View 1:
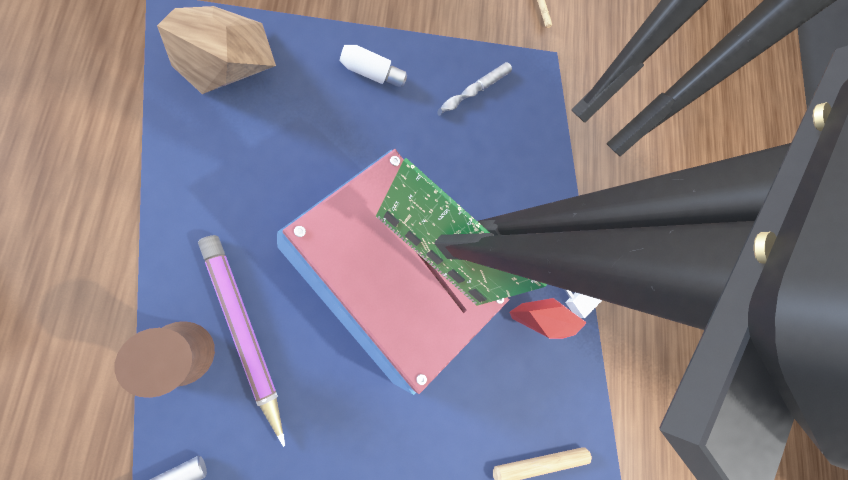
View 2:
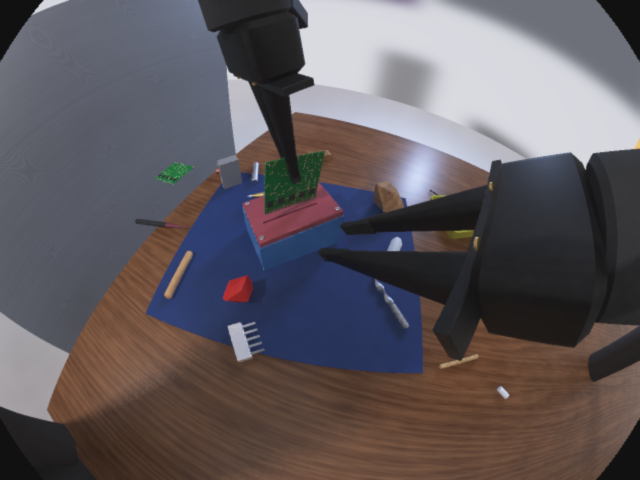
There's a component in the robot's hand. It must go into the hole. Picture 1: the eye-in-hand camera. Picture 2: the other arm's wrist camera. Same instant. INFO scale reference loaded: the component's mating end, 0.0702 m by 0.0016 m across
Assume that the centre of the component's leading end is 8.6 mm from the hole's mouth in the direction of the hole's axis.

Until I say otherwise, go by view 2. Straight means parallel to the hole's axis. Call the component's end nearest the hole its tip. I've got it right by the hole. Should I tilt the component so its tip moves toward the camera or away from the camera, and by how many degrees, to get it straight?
Tip away from the camera, 3°

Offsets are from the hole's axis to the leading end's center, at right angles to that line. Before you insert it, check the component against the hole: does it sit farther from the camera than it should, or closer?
Farther

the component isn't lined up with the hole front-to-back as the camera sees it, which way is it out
back, away from the camera

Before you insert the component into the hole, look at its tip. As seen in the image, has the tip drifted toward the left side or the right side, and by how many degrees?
The left side, 9 degrees

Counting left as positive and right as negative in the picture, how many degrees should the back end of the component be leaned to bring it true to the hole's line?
9°

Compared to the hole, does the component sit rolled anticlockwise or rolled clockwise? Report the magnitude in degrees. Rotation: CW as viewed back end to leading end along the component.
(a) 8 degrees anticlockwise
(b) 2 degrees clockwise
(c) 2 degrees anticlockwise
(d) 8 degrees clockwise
a
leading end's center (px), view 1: (427, 260)
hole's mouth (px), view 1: (426, 261)
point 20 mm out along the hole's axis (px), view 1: (441, 258)
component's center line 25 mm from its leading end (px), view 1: (441, 248)
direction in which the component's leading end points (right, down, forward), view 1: [-0.26, 0.26, 0.93]
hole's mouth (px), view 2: (290, 212)
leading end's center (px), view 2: (291, 205)
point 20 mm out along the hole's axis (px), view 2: (289, 200)
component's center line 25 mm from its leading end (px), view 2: (293, 188)
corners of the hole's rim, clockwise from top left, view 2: (263, 222), (316, 202), (317, 203), (263, 223)
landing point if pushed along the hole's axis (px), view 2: (291, 210)
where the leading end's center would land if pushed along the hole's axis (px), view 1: (421, 261)
